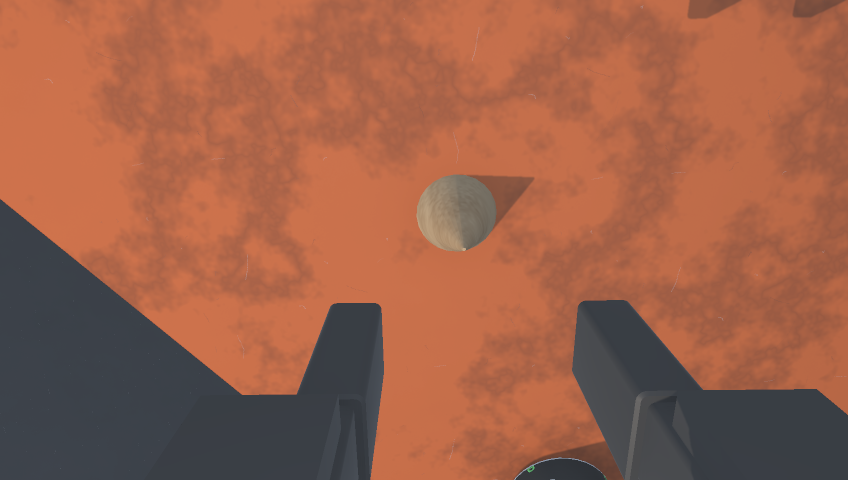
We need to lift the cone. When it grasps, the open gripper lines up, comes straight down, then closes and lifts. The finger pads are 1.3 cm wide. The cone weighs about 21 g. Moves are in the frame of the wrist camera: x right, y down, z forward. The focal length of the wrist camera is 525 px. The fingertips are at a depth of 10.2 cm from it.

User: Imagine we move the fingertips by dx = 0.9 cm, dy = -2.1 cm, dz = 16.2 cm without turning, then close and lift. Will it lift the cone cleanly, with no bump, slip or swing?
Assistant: Yes.

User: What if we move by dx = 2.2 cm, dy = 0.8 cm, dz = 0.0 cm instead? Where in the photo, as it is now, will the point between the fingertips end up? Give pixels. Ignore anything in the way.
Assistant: [594, 379]
